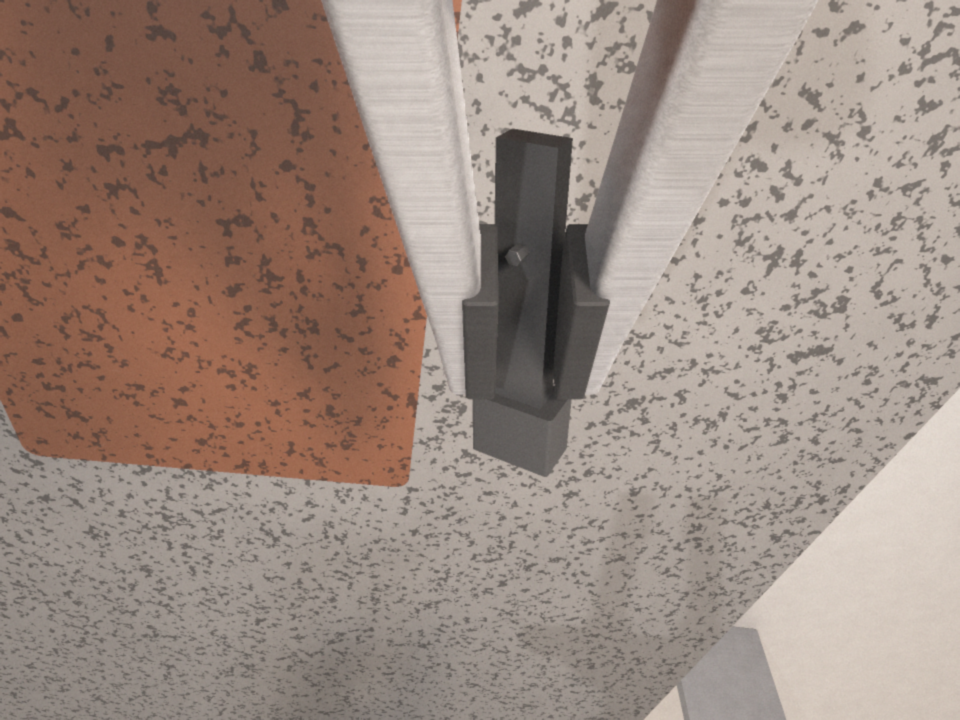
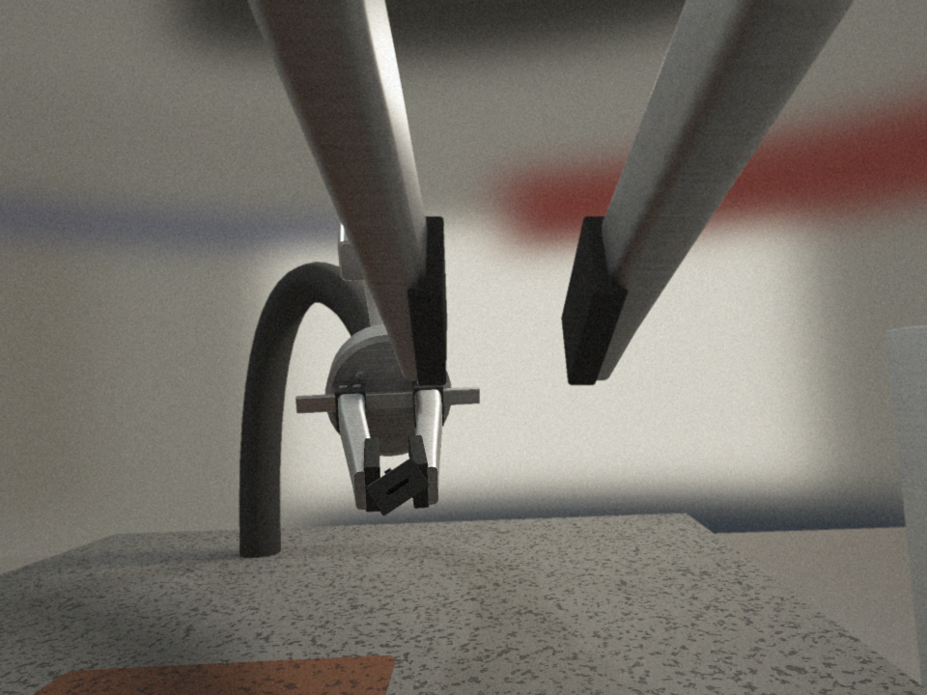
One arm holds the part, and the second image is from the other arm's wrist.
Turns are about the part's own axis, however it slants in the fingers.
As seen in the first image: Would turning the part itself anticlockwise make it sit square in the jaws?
yes
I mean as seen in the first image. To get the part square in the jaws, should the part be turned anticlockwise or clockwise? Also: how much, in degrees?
30° anticlockwise
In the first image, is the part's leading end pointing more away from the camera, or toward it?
away
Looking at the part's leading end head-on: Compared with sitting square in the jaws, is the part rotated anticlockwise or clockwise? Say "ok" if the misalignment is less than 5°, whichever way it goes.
anticlockwise
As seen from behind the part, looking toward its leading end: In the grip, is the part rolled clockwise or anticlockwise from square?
clockwise
